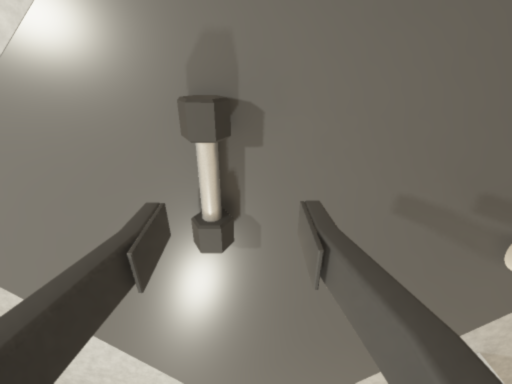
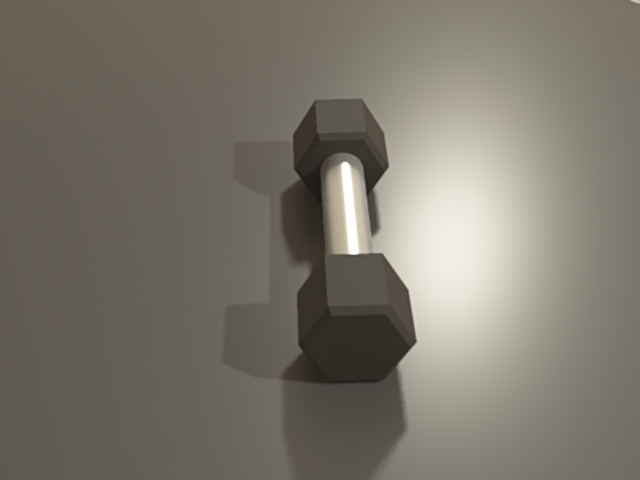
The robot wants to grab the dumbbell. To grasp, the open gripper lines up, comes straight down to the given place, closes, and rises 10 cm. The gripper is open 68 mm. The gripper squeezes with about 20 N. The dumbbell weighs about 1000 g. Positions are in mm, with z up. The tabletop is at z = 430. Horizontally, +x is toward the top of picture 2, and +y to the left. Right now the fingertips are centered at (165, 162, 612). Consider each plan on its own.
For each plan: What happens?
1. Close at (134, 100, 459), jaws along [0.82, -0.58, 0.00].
It slips out as the fingers close.
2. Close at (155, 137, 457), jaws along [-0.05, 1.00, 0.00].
A finger hits the dumbbell on the way in.
